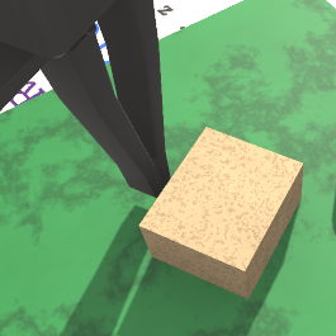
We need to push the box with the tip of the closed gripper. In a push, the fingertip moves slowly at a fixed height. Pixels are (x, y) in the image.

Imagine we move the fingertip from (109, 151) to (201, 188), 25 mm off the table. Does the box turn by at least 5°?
No
